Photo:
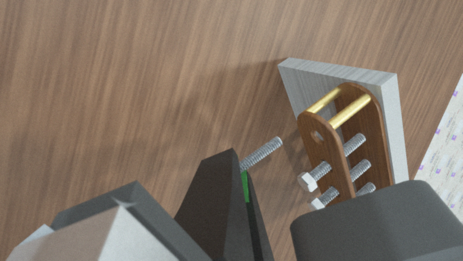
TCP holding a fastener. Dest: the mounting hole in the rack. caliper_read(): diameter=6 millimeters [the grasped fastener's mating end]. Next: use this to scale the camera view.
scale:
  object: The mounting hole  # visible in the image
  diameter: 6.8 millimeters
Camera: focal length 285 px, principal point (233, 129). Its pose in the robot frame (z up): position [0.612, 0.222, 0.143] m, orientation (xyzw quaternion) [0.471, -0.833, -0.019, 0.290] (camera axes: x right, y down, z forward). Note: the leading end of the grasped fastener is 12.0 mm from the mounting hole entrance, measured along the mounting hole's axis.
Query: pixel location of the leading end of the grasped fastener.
(279, 140)

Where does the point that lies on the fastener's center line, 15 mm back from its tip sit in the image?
(257, 155)

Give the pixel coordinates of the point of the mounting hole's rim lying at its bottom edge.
(321, 142)

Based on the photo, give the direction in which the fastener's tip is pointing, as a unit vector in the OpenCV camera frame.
[0.82, -0.53, 0.22]

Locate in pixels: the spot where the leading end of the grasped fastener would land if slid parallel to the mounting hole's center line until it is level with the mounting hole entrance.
(295, 128)

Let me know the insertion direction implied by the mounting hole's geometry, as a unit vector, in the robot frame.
[0.00, -1.00, 0.00]

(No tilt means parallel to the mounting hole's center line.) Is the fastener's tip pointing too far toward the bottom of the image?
Yes

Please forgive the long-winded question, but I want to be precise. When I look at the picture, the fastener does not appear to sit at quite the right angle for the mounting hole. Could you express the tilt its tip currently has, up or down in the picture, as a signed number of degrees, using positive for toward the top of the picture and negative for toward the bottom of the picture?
-2.0°

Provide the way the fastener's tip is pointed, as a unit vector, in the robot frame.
[-0.02, -1.00, 0.03]

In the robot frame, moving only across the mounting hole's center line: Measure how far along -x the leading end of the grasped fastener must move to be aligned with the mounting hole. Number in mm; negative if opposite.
0

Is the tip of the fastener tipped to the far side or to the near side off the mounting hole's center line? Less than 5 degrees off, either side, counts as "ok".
ok

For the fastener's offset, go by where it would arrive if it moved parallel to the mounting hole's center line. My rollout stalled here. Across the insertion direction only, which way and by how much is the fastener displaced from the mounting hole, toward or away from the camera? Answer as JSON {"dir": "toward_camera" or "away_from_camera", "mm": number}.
{"dir": "away_from_camera", "mm": 13}

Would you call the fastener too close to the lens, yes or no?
No
